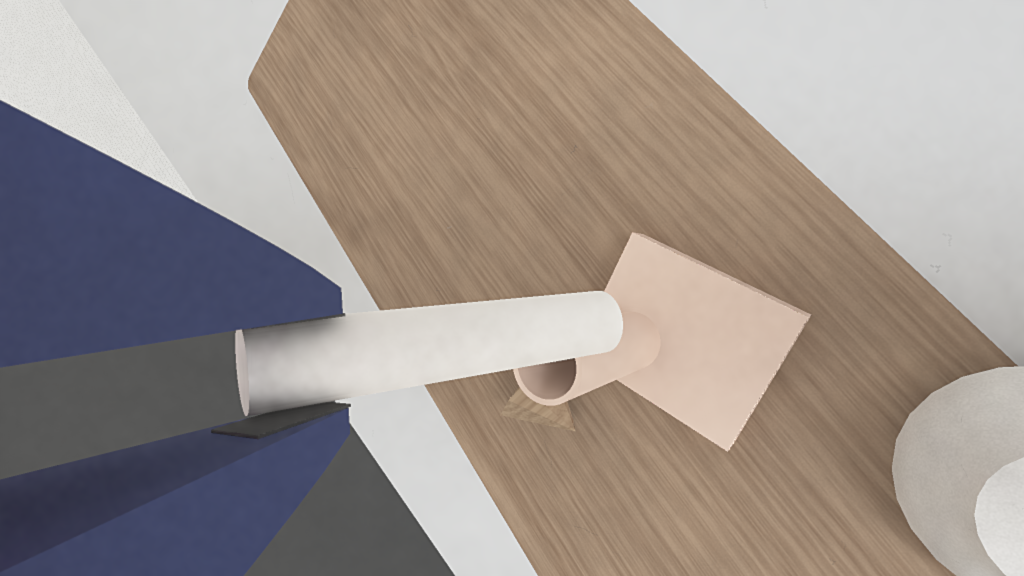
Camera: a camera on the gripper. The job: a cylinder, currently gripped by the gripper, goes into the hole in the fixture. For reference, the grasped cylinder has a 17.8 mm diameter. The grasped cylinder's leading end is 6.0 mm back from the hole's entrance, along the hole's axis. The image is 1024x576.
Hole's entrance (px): (545, 365)
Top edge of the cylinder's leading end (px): (594, 291)
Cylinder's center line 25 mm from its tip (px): (530, 331)
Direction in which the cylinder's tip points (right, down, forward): [0.83, -0.06, 0.55]
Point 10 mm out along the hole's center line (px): (529, 370)
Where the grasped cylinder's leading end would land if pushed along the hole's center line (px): (608, 320)
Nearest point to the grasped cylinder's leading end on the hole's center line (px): (536, 368)

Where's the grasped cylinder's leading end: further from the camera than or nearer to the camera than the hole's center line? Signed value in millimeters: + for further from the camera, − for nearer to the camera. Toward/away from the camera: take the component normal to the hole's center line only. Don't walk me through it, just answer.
-25.0

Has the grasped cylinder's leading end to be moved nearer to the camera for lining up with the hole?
No

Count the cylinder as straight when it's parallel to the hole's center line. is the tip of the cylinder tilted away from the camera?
no

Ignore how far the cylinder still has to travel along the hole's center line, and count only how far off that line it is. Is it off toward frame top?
Yes

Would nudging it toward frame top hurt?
Yes
